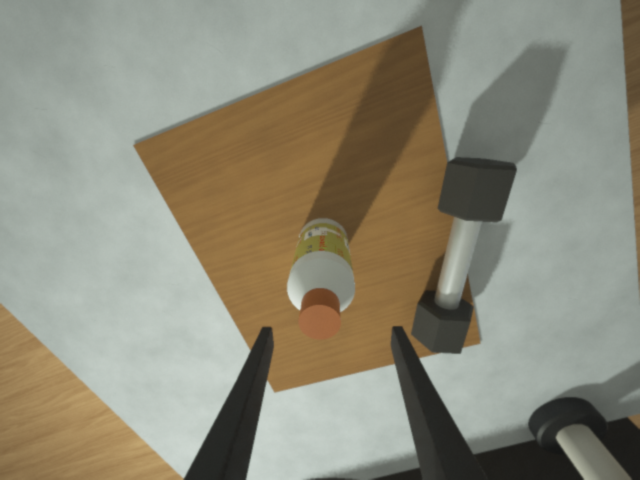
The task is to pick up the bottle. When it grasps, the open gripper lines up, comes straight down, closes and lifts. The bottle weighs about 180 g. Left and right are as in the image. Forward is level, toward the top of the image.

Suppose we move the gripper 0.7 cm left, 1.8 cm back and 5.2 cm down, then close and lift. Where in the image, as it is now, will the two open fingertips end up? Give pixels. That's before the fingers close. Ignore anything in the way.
[277, 306] and [363, 305]

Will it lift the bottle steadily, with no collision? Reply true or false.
true

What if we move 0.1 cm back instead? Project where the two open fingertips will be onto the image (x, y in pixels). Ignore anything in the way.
[273, 337] and [390, 337]

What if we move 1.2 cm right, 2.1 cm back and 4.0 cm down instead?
[302, 320] and [393, 320]

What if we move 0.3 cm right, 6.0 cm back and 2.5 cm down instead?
[289, 380] and [380, 380]

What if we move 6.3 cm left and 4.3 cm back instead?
[171, 391] and [275, 391]
